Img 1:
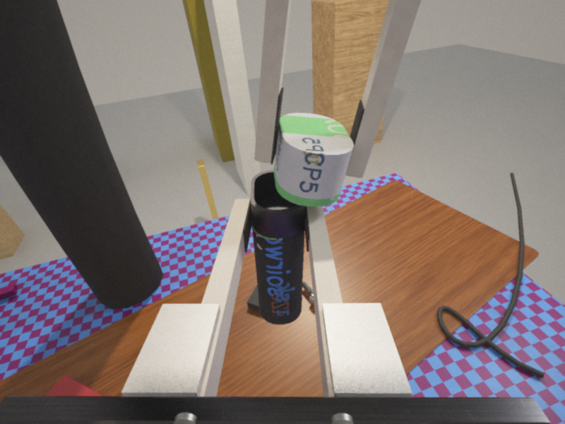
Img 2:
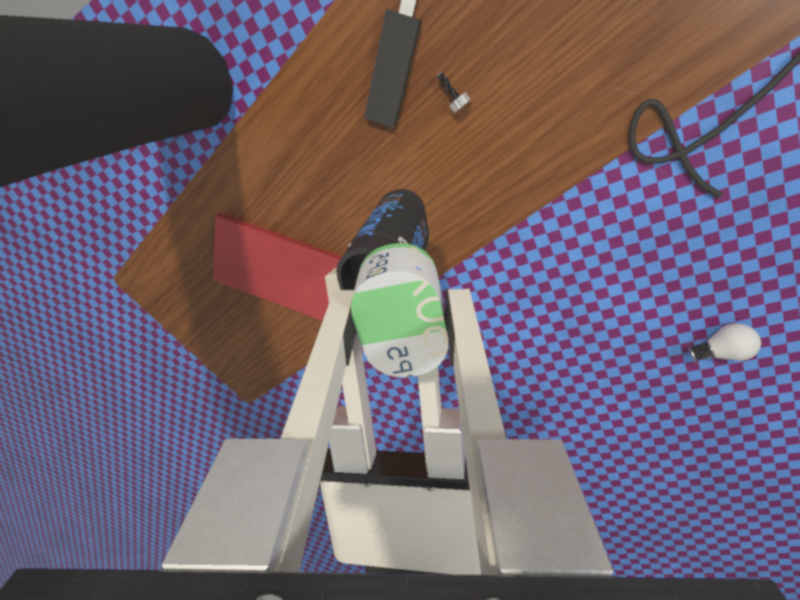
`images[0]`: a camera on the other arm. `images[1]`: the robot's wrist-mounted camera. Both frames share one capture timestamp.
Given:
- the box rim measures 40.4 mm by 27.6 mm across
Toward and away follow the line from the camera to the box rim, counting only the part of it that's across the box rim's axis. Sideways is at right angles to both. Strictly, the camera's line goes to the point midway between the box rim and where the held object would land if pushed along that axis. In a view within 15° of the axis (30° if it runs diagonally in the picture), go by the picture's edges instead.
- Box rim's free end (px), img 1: [277, 188]
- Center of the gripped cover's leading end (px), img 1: [305, 180]
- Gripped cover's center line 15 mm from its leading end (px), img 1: [310, 154]
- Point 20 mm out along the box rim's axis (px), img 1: [276, 154]
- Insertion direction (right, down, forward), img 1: [0.01, 0.79, 0.61]
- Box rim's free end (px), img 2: [371, 291]
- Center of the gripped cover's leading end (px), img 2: [402, 293]
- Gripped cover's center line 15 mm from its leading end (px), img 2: [401, 311]
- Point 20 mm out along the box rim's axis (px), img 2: [360, 315]
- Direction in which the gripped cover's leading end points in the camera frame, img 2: [0.03, -0.47, 0.88]
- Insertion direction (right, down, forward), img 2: [0.16, -0.48, 0.86]
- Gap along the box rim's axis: 5 mm
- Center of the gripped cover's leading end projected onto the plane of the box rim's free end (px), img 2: [404, 288]
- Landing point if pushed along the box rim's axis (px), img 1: [305, 188]
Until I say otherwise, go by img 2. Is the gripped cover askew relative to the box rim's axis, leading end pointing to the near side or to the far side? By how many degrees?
3° to the far side
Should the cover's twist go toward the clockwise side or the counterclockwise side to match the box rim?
clockwise
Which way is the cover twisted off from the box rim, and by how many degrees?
Counterclockwise, 2°
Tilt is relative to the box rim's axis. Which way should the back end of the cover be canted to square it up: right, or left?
It should be canted left.
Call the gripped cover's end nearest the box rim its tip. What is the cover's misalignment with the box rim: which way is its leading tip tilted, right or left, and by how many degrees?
Left, 7 degrees
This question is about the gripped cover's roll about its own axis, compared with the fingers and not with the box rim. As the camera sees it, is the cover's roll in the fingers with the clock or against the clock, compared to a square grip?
against the clock
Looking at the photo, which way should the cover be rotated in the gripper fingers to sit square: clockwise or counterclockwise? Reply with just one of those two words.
clockwise
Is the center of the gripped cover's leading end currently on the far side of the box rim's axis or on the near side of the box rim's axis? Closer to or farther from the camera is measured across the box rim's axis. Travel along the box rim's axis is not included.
Near side
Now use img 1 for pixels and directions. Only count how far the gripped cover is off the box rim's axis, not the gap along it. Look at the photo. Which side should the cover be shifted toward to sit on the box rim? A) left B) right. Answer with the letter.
A
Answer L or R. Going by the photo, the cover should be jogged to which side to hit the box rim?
L
